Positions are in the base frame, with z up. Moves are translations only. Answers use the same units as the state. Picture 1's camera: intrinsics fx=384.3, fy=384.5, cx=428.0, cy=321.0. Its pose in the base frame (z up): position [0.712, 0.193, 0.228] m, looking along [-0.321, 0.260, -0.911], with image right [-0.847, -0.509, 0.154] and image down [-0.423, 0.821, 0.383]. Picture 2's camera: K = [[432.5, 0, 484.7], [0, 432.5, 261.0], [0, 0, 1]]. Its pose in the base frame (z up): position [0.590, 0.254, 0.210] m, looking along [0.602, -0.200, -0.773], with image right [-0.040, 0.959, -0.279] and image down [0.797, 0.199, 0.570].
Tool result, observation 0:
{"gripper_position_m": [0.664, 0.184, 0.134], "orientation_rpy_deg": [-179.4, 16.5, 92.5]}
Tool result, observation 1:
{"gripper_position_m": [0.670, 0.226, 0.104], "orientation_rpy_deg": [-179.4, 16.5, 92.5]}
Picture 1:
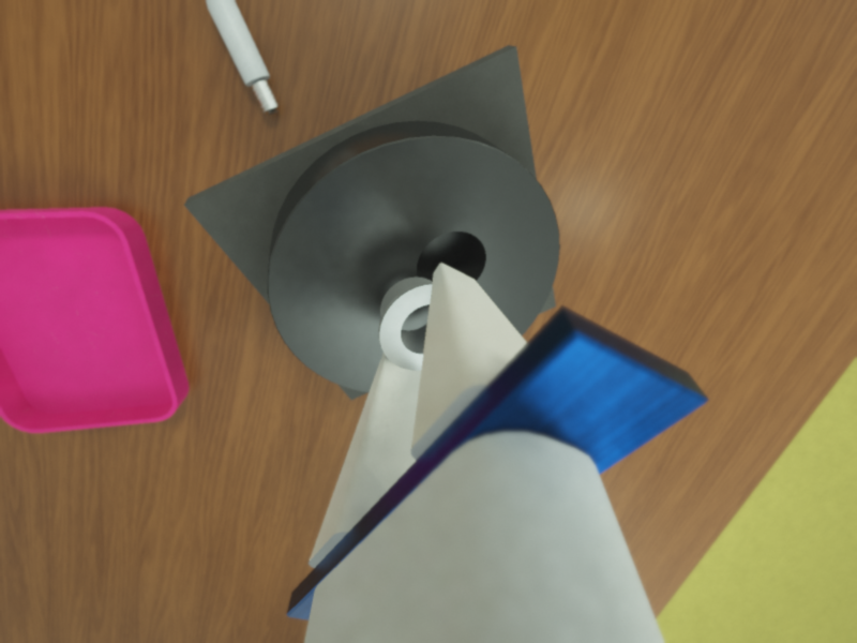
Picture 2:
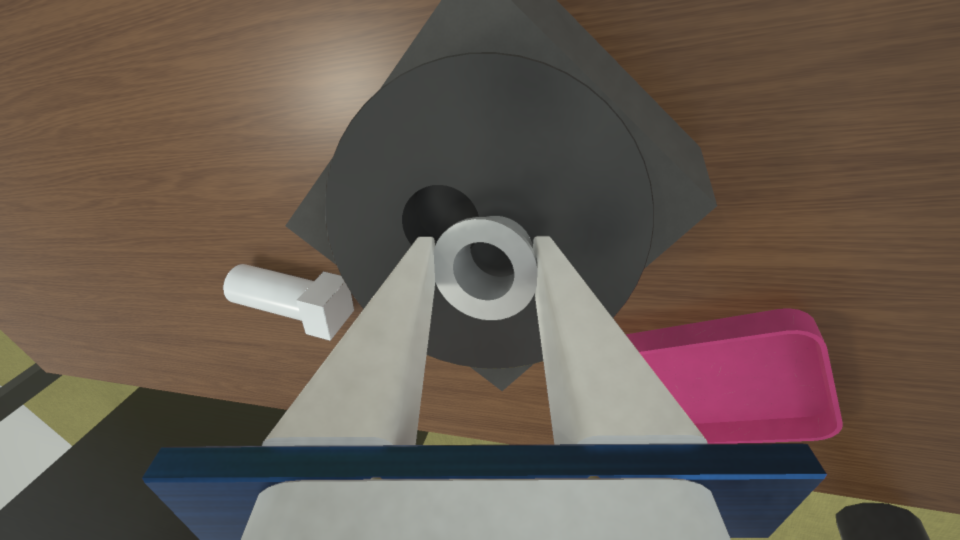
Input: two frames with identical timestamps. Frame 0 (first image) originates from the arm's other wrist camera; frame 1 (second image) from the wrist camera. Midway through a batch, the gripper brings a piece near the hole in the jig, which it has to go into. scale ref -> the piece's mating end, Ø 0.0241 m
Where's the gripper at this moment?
[0.670, 0.226, 0.104]
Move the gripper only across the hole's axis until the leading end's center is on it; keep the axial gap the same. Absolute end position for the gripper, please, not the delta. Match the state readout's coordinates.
[0.664, 0.206, 0.106]
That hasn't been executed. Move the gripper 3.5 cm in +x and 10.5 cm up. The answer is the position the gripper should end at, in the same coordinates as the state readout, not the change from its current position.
[0.705, 0.226, 0.209]
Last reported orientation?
[-179.4, 16.5, 92.5]
